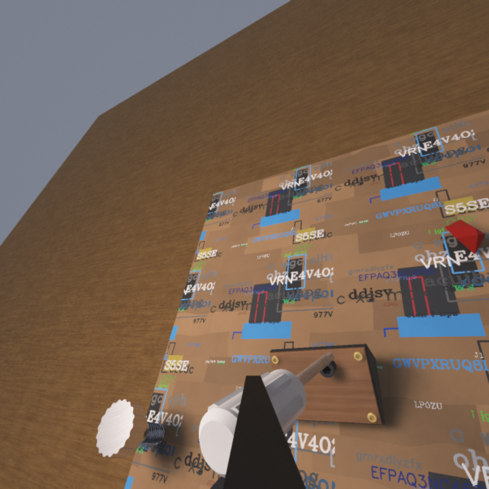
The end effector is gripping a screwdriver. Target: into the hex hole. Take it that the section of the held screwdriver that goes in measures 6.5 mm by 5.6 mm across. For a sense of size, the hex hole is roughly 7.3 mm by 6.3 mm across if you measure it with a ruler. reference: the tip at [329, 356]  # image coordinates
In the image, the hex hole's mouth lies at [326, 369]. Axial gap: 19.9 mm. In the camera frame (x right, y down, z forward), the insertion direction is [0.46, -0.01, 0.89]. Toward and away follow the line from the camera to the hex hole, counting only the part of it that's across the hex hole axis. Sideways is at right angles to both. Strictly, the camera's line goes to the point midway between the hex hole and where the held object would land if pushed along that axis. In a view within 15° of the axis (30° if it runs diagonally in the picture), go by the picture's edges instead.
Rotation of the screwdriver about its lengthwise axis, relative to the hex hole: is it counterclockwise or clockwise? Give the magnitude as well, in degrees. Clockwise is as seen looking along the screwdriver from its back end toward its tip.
Can't tell exactly from this view: somewhere between 31° clockwise and 0°. A closer look or another angle would help.
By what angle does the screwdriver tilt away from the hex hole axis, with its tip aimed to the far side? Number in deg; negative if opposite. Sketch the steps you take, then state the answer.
Tip at [329, 356]
50 mm back along its center line: [303, 377]
If it were straight, that would be at [312, 386]
The difference has a component of 2.2 px to the near side
At about 1.6 px/mm, that's 2.2 / 1.6 = 1.4 mm
Its back end leans asin(1.4 / 50) = 2° that way, so its tip points to the far side
So: 2
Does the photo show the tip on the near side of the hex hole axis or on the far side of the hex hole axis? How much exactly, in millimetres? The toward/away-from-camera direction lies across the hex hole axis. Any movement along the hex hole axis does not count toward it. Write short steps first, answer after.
Tip at [329, 356], hex hole at [326, 369]
Gap along the axis ≈ 19.9 mm
Pushed straight in, it lands at [335, 347]
Its miss has a component of 23.4 px to the near side
Scale that way ≈ 1.19 px/mm
Offset = 23.4 / 1.19 = 19.7 mm
So: 19.7 mm to the near side
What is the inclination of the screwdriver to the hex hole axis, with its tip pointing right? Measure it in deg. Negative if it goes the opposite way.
7
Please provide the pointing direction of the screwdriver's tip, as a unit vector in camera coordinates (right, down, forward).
[0.54, 0.07, 0.84]
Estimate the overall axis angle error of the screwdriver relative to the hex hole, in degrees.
7
